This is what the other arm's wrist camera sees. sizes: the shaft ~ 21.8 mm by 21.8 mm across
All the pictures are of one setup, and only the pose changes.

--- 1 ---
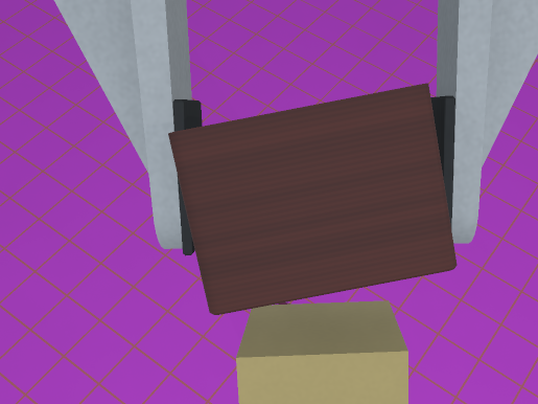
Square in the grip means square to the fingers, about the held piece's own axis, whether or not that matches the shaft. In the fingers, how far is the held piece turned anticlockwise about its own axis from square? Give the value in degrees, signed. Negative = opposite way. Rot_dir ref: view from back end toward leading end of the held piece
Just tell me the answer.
-0.2

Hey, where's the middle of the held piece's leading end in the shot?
[331, 267]

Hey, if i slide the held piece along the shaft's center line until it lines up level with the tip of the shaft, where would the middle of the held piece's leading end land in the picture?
[333, 334]

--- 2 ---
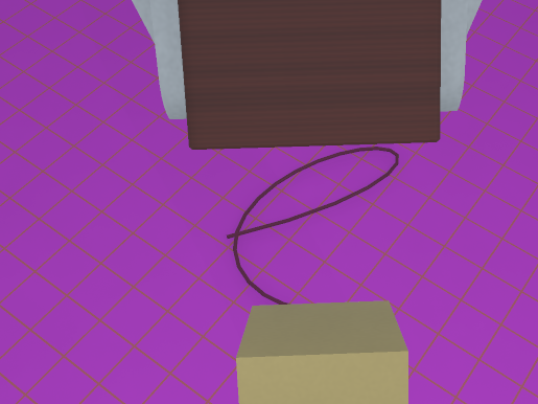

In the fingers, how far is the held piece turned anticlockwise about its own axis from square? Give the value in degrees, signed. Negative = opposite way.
0.0

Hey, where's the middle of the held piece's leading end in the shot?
[315, 140]

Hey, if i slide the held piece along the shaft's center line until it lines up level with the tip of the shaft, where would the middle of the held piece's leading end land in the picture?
[321, 325]

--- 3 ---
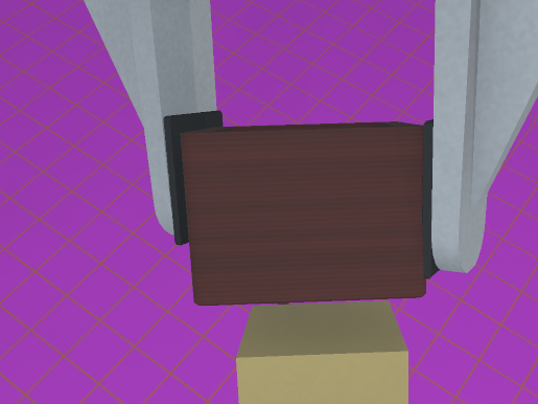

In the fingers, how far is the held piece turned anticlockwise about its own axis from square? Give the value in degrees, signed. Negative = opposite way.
29.5

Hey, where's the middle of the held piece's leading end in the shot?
[310, 272]

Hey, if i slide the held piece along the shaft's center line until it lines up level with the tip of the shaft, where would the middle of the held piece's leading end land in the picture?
[312, 321]

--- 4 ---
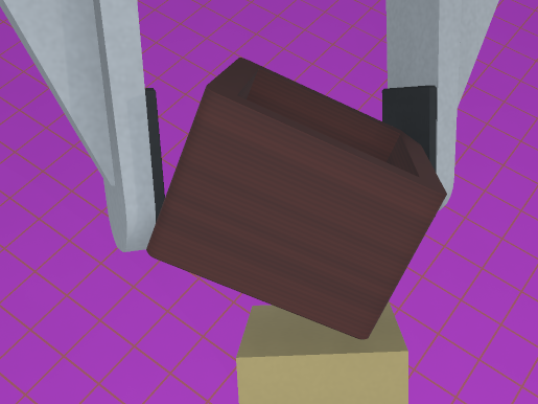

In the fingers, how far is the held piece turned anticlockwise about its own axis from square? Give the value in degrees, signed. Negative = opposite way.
-30.4

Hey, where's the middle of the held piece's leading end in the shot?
[269, 252]

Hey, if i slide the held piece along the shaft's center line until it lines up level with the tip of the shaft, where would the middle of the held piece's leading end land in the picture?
[273, 327]

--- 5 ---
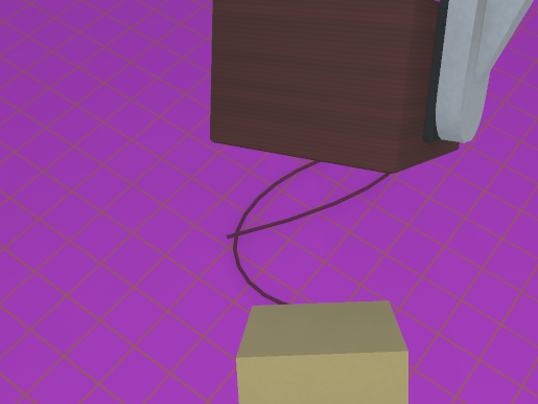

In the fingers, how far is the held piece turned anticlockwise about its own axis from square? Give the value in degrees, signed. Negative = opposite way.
0.0

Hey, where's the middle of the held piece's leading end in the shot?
[341, 145]

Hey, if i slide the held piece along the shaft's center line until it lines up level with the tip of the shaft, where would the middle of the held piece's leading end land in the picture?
[345, 302]

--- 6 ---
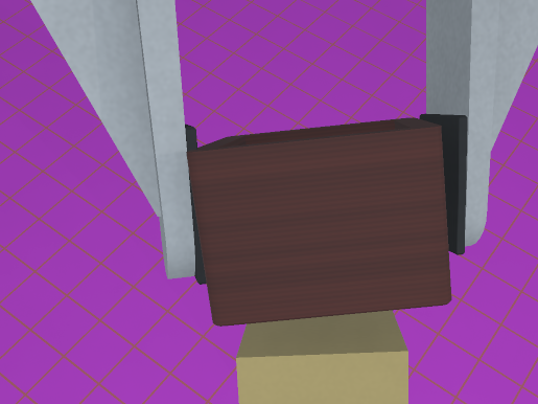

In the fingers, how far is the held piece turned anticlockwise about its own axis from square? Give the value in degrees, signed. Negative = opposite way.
-18.7

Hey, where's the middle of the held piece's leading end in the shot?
[332, 281]

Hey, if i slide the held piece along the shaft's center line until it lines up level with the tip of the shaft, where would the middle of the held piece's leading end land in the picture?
[334, 327]

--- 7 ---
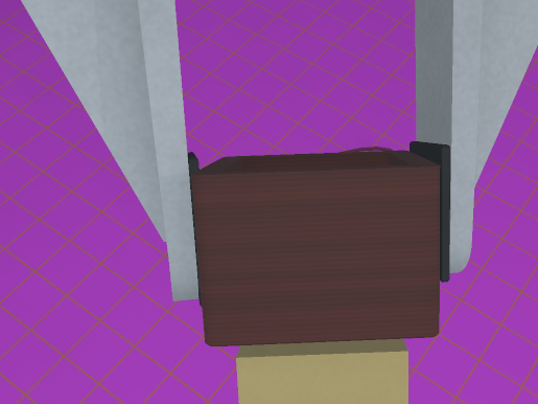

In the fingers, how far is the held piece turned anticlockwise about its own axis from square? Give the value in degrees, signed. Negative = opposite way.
-12.6

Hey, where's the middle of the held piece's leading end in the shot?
[321, 306]

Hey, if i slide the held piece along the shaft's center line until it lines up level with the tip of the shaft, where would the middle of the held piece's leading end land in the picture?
[322, 325]

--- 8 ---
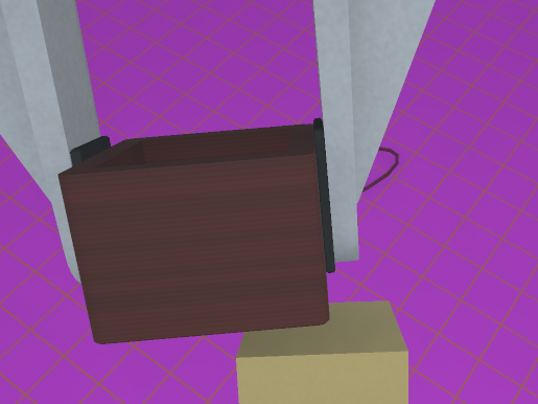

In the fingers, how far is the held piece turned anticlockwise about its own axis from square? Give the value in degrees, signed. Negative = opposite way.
0.0

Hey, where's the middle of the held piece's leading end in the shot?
[225, 291]

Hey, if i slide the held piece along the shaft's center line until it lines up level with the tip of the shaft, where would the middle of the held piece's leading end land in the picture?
[228, 328]
